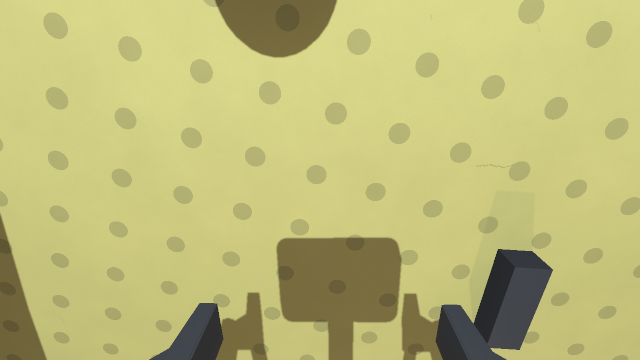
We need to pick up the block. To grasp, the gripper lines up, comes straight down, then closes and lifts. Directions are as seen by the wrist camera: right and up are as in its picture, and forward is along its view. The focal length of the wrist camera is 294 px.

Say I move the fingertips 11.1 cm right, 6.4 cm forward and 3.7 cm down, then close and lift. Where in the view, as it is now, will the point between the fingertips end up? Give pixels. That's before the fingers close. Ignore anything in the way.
[503, 332]

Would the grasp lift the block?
Yes

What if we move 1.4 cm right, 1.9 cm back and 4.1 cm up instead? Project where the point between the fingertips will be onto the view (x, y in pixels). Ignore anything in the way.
[371, 228]

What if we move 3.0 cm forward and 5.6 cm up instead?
[326, 183]

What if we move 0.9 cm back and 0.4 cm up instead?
[329, 323]

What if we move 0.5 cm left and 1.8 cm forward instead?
[316, 303]

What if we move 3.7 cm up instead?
[328, 230]
